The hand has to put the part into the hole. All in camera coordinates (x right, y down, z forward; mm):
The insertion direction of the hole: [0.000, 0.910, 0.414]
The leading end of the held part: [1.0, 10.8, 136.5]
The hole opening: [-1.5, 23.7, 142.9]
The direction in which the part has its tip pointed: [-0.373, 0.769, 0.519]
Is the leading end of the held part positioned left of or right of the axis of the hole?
right

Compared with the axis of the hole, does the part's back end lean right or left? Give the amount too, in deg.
right, 21.9°

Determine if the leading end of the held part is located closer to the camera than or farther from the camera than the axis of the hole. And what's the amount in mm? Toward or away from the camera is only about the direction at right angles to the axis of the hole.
0 mm

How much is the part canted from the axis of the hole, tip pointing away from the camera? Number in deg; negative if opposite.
9.7
